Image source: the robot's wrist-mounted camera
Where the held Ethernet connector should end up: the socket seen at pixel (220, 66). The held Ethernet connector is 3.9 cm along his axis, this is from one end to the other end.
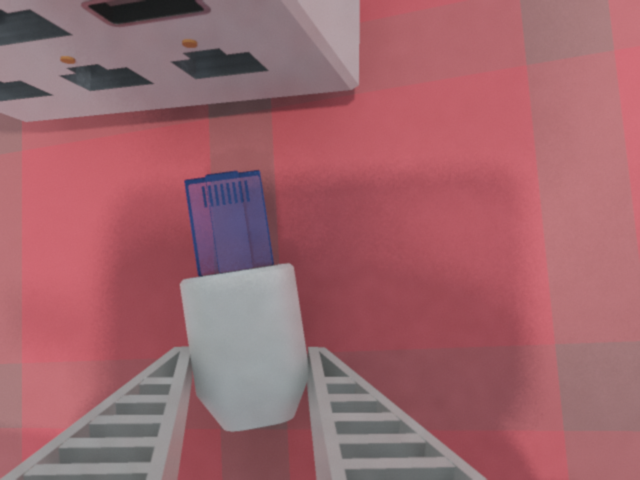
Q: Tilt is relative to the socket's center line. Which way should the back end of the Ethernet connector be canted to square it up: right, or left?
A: It should be canted left.
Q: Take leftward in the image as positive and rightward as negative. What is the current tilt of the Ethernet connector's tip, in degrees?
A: 10°
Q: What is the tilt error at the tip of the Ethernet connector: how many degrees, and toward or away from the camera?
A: 2° toward the camera
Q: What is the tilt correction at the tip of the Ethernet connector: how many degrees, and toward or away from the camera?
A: 2° away from the camera
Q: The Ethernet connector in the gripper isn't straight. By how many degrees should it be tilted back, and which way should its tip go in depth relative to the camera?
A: 2°, tip away from the camera
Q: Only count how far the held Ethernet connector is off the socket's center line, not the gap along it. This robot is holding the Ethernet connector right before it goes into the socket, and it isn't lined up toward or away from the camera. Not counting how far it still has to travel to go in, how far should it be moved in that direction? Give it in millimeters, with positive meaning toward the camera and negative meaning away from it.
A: +9.1 mm
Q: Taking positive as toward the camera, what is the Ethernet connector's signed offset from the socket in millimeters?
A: -9.1 mm
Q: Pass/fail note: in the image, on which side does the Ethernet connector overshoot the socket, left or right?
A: Right
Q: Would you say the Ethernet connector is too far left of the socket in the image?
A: No
